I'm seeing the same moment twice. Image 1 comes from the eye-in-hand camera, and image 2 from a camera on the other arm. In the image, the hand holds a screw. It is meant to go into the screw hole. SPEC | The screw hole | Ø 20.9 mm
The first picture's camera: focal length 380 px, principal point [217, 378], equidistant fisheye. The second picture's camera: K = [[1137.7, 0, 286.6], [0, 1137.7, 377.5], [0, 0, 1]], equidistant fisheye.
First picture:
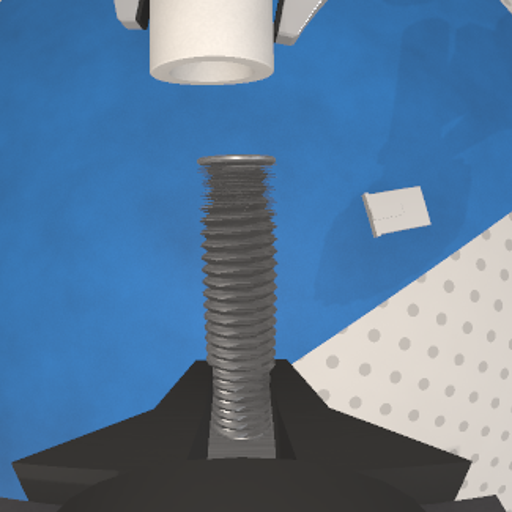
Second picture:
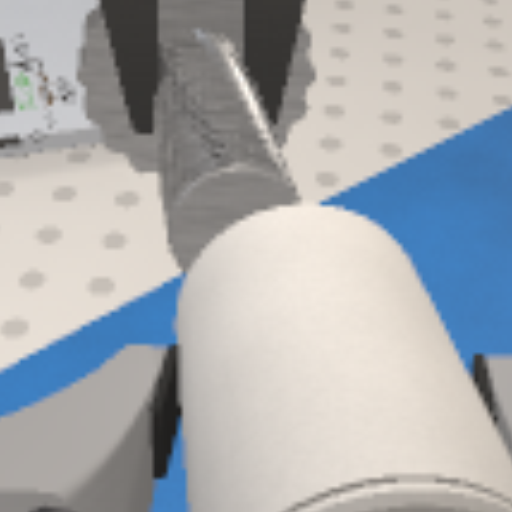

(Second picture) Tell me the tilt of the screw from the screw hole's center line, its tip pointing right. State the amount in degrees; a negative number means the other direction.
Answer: 1

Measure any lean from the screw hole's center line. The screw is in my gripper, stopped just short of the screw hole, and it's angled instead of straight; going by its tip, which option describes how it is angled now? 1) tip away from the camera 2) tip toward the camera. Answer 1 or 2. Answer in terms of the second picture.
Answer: 1

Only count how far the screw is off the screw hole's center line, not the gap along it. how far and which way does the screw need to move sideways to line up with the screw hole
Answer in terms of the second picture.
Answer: 5.2 mm right

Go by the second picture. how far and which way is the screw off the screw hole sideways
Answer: 5.2 mm left

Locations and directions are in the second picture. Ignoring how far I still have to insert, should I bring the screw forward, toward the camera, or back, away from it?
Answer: I should bring it back.

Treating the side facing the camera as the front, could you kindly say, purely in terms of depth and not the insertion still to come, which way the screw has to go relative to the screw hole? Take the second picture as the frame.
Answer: Toward the back
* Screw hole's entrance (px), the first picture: [211, 72]
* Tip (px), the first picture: [236, 157]
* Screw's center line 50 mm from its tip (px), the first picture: [240, 342]
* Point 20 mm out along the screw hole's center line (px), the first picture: [213, 146]
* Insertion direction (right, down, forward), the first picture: [-0.01, -0.86, -0.51]
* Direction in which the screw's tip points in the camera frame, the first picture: [-0.04, -0.87, -0.48]
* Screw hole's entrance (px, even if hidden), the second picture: [299, 318]
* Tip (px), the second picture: [237, 231]
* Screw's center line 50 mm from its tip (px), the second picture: [208, 117]
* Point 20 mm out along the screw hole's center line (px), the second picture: [281, 253]
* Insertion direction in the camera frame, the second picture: [0.12, 0.50, -0.86]
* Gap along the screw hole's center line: 23.1 mm
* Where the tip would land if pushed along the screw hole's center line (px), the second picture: [252, 304]
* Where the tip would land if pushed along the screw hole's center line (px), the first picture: [235, 69]

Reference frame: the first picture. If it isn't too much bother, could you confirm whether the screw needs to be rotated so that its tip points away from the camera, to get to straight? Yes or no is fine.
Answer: No

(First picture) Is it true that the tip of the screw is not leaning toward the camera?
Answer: Yes
